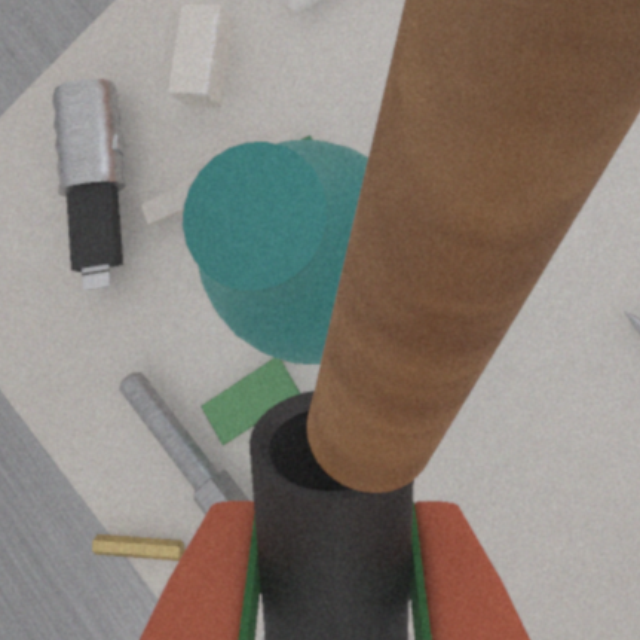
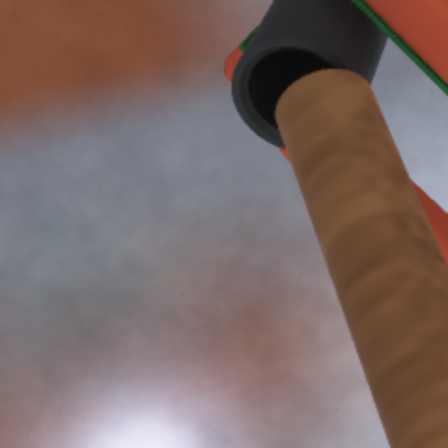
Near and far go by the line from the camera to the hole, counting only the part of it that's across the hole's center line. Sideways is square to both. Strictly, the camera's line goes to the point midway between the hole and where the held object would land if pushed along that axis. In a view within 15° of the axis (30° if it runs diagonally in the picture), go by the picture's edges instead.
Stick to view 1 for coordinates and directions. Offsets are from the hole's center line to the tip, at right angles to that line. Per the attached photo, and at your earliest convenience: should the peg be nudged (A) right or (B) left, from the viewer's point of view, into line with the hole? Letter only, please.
B

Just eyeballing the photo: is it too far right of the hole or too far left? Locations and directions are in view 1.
It's too far right.

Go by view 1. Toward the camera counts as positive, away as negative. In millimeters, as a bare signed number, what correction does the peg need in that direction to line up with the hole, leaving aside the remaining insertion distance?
-3.0

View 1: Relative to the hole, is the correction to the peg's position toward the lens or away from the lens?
Away from the lens

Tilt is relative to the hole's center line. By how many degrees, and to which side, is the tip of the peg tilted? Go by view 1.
8° to the left

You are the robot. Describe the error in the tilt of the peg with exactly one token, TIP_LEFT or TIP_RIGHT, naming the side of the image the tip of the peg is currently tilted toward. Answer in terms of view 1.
TIP_LEFT

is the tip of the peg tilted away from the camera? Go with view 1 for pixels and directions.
yes
